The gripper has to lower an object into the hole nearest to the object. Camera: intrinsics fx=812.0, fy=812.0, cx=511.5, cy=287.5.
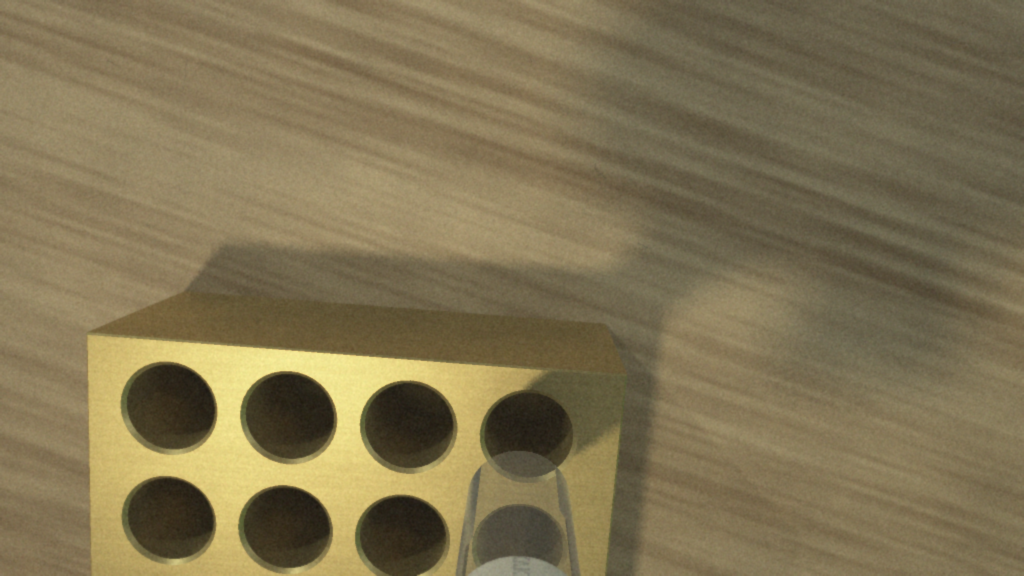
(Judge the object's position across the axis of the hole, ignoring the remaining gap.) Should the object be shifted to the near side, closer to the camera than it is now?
Yes
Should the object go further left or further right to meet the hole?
right
